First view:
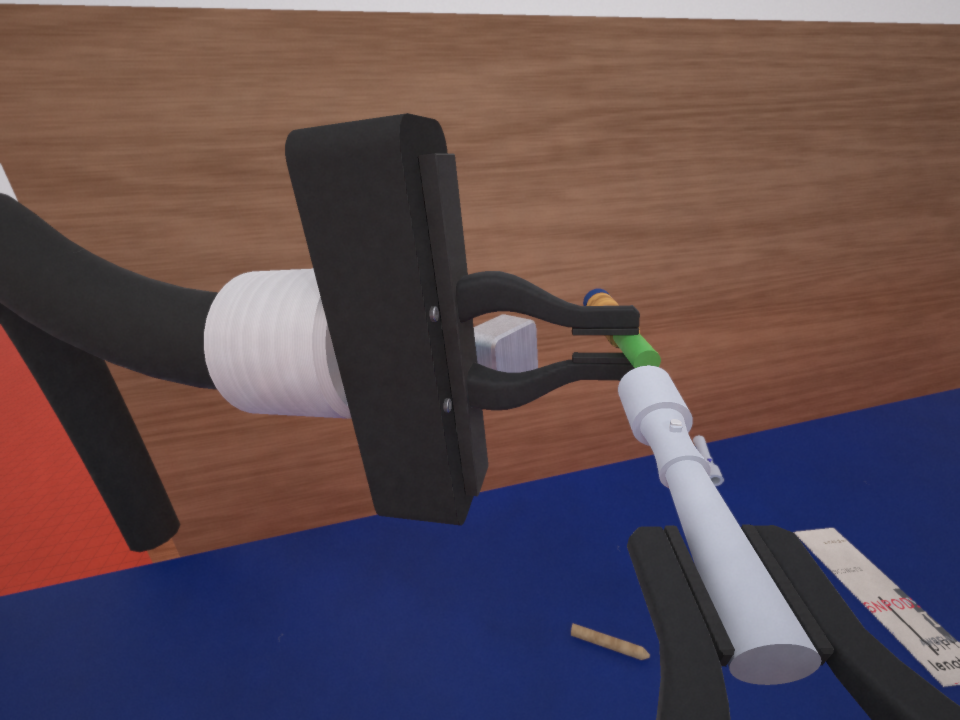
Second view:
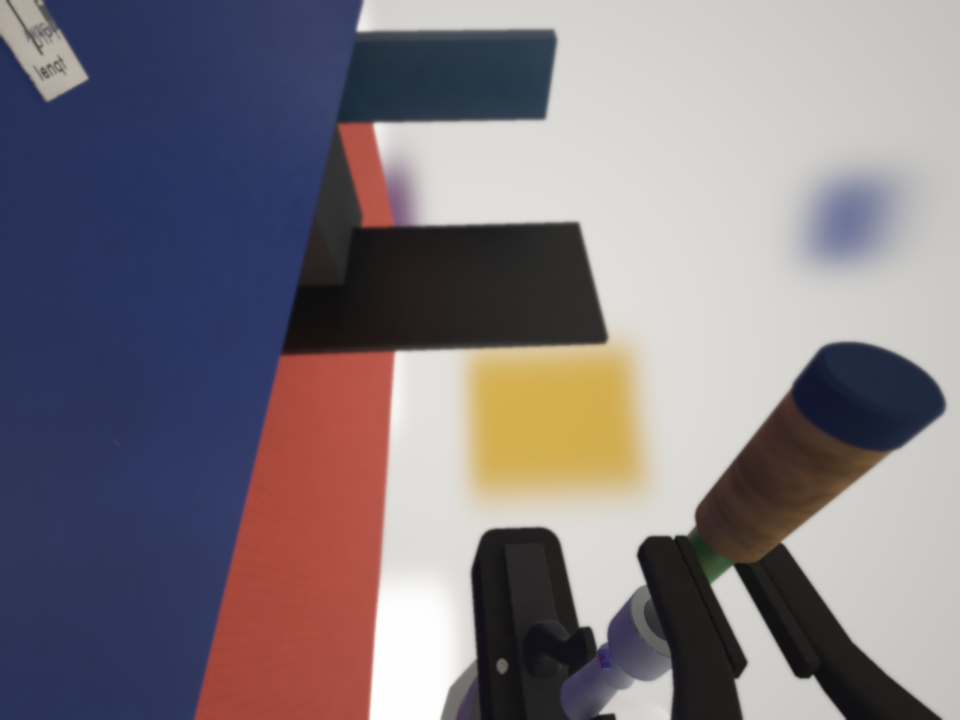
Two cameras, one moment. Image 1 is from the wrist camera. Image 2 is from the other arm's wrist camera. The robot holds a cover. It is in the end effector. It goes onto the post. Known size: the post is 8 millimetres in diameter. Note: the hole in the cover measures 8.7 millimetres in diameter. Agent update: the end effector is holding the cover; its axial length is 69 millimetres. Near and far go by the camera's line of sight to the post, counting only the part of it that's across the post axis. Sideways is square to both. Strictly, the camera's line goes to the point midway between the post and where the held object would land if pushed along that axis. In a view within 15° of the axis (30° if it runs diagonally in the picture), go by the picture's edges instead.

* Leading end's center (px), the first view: (644, 386)
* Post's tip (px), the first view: (647, 362)
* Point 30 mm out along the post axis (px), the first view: (693, 417)
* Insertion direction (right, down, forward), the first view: [0.00, -0.42, 0.91]
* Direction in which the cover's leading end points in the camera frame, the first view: [0.07, -0.51, 0.86]
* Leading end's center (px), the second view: (664, 618)
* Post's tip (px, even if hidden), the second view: (682, 576)
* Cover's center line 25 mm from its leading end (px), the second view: (625, 655)
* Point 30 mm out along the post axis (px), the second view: (641, 618)
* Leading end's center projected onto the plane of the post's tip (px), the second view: (681, 602)
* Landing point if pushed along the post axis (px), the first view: (631, 369)
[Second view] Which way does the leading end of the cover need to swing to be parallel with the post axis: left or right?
Left
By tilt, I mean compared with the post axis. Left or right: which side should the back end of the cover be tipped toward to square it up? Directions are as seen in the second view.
Right
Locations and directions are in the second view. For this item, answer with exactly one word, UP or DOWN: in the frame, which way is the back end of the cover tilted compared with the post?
DOWN
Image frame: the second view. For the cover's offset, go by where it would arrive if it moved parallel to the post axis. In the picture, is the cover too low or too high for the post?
It's too low in the picture.
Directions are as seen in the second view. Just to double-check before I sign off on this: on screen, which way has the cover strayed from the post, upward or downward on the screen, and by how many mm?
Downward, 4.8 mm
